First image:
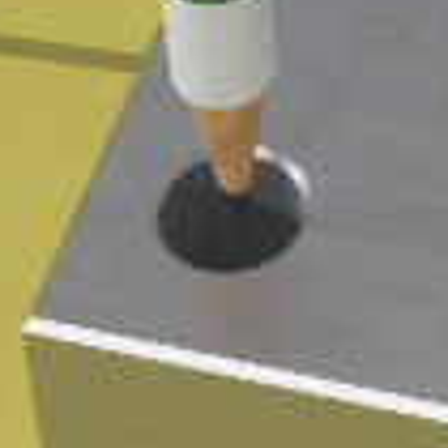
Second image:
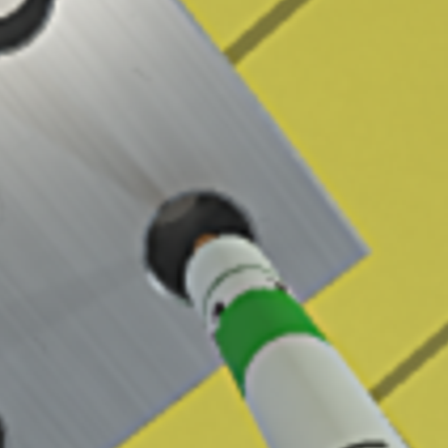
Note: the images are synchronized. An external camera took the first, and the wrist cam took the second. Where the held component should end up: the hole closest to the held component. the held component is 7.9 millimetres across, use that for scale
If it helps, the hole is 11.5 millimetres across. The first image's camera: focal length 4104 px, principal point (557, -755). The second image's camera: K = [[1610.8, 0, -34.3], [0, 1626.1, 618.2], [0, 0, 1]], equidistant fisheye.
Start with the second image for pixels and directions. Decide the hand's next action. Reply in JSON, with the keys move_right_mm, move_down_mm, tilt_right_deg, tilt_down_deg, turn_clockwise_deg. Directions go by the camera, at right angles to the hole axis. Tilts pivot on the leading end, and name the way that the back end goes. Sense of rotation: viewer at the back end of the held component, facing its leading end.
{"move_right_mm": 0.0, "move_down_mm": 1.2, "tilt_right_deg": 0, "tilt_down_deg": 0, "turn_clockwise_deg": 0}
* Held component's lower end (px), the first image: (239, 217)
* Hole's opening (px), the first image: (231, 208)
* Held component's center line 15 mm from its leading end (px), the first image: (226, 88)
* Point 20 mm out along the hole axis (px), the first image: (213, 35)
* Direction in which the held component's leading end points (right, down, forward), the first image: [0.02, 0.79, 0.61]
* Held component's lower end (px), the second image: (201, 237)
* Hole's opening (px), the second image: (200, 248)
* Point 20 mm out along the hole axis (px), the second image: (231, 297)
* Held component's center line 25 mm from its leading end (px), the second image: (241, 299)
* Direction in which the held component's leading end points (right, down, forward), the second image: [0.00, -0.44, 0.90]
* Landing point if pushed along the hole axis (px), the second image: (201, 237)
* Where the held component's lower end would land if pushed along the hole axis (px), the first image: (239, 218)
